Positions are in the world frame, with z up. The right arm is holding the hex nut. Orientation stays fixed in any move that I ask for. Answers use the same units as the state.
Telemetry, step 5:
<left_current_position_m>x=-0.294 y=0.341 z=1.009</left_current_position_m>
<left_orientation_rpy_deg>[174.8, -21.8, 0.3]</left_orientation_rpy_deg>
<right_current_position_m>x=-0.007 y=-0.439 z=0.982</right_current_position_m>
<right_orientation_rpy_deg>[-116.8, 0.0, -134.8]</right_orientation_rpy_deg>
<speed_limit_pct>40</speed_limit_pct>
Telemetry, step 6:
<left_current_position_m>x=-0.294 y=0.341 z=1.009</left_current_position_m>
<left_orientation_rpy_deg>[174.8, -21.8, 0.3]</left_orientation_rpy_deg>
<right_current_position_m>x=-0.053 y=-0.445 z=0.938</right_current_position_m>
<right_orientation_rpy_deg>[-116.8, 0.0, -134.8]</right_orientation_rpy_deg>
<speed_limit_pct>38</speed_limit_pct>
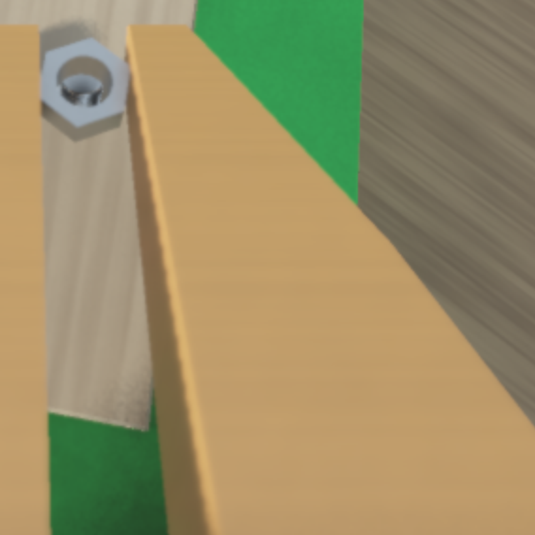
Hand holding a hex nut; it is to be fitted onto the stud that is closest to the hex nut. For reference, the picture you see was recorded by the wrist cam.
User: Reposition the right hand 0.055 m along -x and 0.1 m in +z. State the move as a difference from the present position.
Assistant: x=-0.055 y=0.000 z=0.100
